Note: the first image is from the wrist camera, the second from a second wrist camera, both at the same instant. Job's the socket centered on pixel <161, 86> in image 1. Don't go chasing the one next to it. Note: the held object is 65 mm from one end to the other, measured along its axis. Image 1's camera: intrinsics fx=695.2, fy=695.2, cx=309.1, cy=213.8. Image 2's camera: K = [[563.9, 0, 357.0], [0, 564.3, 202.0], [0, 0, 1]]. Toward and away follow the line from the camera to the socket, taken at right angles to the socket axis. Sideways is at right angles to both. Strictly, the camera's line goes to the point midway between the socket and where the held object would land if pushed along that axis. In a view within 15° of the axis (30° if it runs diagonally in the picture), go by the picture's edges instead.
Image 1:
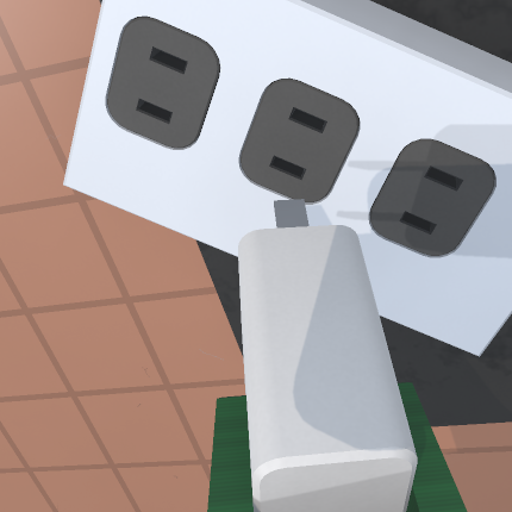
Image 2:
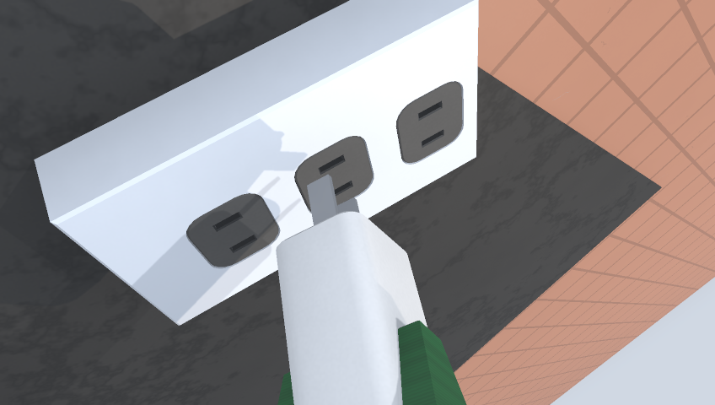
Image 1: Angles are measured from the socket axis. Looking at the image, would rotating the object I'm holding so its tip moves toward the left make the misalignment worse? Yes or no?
Yes
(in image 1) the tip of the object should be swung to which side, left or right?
right
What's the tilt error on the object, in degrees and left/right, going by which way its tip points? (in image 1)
18° left
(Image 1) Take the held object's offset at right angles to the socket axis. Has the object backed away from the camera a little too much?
Yes
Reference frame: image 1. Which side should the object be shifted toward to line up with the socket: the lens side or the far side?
the lens side
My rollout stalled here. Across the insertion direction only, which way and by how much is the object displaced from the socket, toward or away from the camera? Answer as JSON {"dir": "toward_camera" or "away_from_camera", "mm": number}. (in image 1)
{"dir": "away_from_camera", "mm": 6.2}
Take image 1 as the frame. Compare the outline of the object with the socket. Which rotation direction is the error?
Counterclockwise
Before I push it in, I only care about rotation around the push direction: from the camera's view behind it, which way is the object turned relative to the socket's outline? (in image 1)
Counterclockwise
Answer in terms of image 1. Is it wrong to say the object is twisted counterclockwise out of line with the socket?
No
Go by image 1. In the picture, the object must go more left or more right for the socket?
More left
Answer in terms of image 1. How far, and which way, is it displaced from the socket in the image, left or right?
38.4 mm right
